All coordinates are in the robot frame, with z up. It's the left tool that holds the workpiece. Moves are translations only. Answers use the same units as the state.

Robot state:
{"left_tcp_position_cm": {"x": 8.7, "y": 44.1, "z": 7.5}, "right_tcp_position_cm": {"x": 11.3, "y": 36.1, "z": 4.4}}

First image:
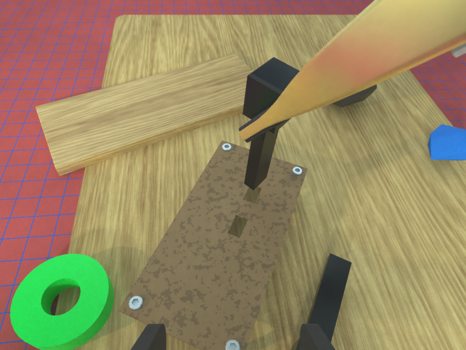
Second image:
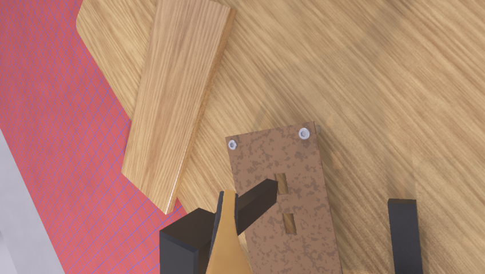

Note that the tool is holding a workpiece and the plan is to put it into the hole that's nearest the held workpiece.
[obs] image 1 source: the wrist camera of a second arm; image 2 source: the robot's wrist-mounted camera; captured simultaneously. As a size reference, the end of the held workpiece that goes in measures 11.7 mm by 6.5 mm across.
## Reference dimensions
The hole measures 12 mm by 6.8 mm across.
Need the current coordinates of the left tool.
{"x": 8.7, "y": 44.1, "z": 7.5}
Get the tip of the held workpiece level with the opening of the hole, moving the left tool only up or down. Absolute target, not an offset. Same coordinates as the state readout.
{"x": 8.7, "y": 44.1, "z": 6.3}
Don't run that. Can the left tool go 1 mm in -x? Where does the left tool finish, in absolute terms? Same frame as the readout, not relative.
{"x": 8.6, "y": 44.1, "z": 7.5}
